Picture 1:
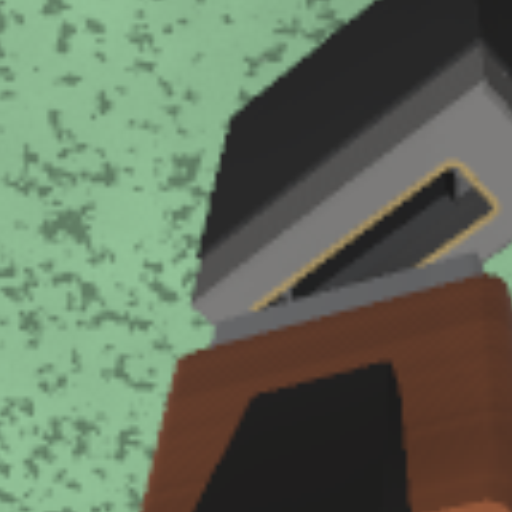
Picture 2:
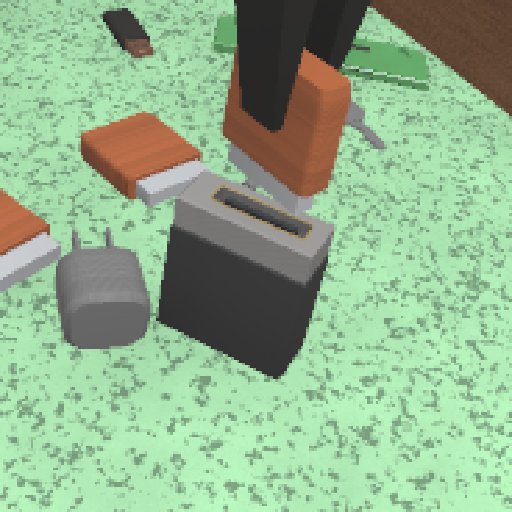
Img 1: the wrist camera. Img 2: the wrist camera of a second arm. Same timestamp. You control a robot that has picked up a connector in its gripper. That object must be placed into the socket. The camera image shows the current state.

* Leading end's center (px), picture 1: (352, 311)
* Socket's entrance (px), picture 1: (371, 261)
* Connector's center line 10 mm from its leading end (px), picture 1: (349, 357)
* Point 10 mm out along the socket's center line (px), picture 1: (370, 303)
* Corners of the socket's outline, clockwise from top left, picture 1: (253, 313), (453, 163), (495, 208), (296, 352)
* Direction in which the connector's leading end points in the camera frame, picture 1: [-0.01, -0.56, 0.83]
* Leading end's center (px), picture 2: (268, 184)
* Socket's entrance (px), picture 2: (262, 212)
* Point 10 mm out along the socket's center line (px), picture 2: (267, 188)
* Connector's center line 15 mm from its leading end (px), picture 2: (276, 147)
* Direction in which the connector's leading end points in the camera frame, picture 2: [-0.07, 0.71, 0.70]
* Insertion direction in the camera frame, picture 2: [-0.08, 0.72, 0.69]
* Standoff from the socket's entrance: 13.7 mm
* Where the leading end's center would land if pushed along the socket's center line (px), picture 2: (261, 216)
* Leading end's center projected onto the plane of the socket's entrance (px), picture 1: (356, 254)

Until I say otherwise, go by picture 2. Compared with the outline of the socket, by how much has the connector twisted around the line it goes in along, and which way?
Clockwise, 22°.

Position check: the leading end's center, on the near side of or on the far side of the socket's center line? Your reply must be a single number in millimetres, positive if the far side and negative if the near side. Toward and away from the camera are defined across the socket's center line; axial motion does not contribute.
-2.3
